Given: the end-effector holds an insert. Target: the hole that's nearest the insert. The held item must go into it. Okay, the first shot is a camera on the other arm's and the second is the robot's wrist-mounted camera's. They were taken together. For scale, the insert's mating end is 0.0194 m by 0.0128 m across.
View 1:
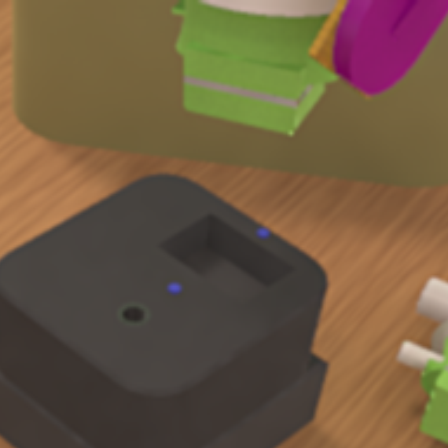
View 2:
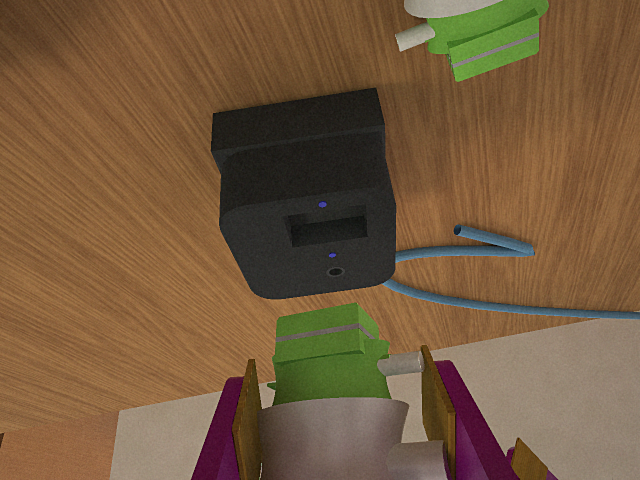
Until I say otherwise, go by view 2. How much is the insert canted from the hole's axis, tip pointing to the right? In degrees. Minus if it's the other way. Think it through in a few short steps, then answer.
Tip at [328, 319]
30 mm back along its center line: [329, 465]
If it were straight, that would be at [343, 463]
The difference has a component of 14.3 px to the left
At about 5.2 px/mm, that's 14.3 / 5.2 = 2.8 mm
Its rear end leans asin(2.8 / 30) = 5° that way, so its tip points to the right
So: 5
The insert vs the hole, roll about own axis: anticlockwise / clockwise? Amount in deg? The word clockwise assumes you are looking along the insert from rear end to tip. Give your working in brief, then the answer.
Across its tip, its midline runs from [292, 326] to [366, 312]
Matched to the hole, that would run from [288, 321] to [368, 317]
So it's rolled about 18° anticlockwise
So: 18° anticlockwise
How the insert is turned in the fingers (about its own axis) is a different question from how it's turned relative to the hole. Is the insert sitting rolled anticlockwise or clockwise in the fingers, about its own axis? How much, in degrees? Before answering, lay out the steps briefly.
Across its tip, its midline runs from [292, 326] to [366, 312]
Square in the fingers, that would run from [287, 320] to [369, 318]
So it's rolled about 22° anticlockwise
So: 22° anticlockwise
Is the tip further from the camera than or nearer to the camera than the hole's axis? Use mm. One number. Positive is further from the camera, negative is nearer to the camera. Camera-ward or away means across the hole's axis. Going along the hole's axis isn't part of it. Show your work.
View 2: tip at [328, 319], hole at [327, 227]
View 1: tip at [253, 103], hole at [225, 257]
Let g be the gap along the axis, d the offset away from view 2's camera, and s the offset to the right in view 2
s ≈ -2.3 mm
In view 2 it looks 20.9 mm out along the axis: 0.81 g + 0.59 d + 0.01 s = 20.9
In view 1 it looks 24.5 mm out along the axis: 0.79 g - 0.47 d - 0.39 s = 24.5
Solving: g = 28.1 mm, d = -3.1 mm
So: -3.1
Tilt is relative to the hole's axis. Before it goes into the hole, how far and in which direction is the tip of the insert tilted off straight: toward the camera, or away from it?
2° toward the camera
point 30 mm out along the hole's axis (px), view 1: [251, 104]
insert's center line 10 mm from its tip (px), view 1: [257, 43]
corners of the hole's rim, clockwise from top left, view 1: [156, 245], [210, 213], [296, 268], [242, 304]
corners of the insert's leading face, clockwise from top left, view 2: [279, 316], [356, 302], [375, 322], [304, 334]
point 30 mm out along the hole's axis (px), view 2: [339, 332]
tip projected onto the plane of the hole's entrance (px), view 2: [317, 221]
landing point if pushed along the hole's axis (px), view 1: [229, 244]
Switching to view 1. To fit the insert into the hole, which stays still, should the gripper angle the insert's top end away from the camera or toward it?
Angle the top end 2 degrees toward the camera.
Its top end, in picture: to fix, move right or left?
right
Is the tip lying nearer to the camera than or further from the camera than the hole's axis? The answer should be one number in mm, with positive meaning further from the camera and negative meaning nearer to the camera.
3.8
